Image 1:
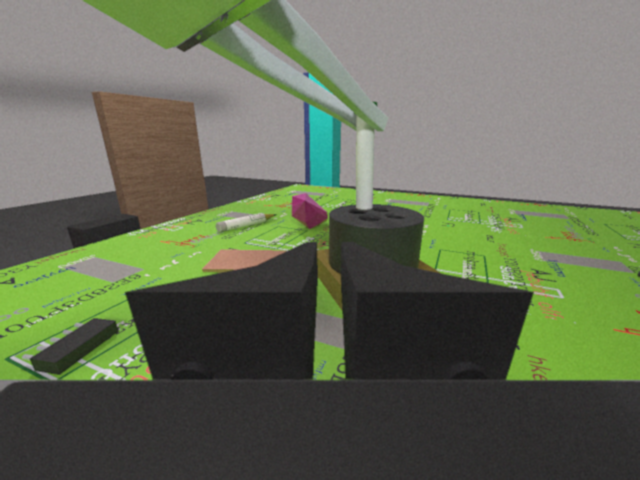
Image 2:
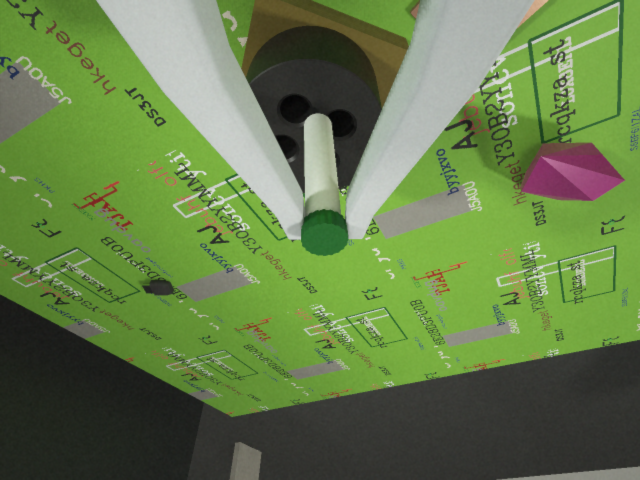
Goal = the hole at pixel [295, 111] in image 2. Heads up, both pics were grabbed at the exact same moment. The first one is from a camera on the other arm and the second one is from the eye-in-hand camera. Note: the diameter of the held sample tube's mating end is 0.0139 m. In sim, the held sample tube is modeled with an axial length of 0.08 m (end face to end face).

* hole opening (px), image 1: (369, 218)
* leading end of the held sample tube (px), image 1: (364, 208)
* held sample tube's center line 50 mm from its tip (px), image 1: (365, 145)
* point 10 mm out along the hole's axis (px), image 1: (370, 206)
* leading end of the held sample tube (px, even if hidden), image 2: (317, 125)
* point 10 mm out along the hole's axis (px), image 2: (293, 121)
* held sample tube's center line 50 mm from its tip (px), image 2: (321, 188)
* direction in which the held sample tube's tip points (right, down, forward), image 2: [-0.04, -0.73, 0.69]
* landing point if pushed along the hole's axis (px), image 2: (318, 119)
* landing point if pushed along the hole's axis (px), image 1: (363, 214)
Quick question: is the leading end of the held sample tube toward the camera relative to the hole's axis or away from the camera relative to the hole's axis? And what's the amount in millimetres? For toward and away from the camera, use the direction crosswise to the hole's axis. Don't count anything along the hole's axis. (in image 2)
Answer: away, 3.6 mm
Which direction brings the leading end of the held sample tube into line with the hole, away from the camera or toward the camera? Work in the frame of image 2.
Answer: toward
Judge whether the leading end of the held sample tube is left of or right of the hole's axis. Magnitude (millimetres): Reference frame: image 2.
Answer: right, 11.9 mm
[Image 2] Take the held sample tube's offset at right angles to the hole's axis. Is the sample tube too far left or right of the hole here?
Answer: right
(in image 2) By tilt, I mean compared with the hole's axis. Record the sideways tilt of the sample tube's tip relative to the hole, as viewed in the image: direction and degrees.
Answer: Left, 3°
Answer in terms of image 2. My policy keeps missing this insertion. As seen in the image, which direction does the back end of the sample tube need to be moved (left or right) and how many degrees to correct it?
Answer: Left, 3 degrees
